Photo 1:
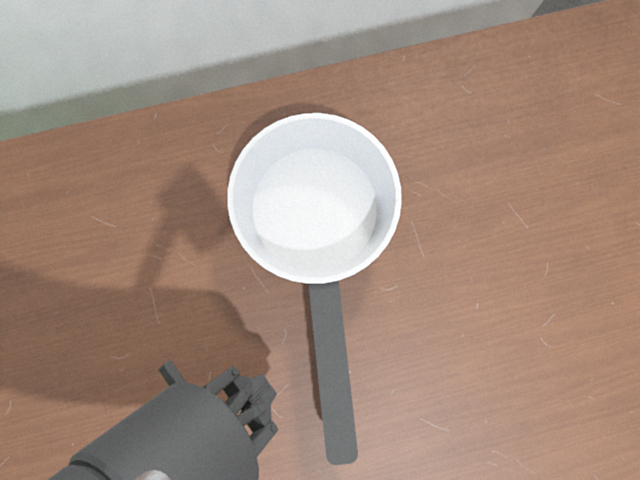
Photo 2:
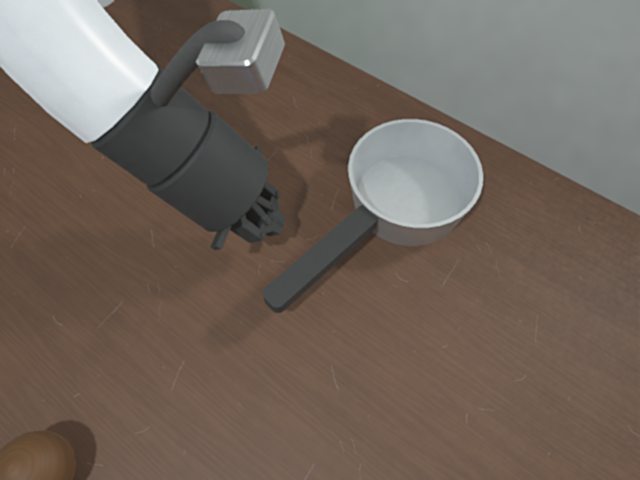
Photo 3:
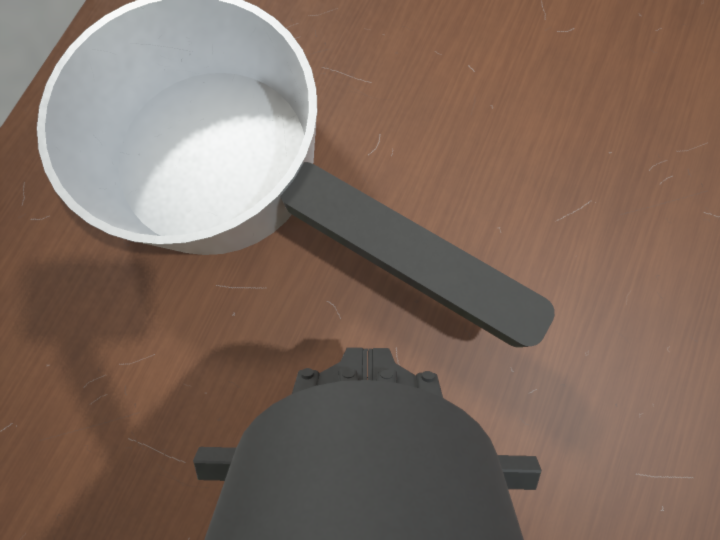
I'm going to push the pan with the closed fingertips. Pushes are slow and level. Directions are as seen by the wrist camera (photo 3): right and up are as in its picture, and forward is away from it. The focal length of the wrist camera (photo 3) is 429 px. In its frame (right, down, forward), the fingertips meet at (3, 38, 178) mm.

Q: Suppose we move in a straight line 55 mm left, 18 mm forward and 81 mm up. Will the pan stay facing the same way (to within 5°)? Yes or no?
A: Yes

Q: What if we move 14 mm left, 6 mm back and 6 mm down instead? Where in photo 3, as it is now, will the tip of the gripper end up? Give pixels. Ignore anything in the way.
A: (333, 380)

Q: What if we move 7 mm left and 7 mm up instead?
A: (350, 346)
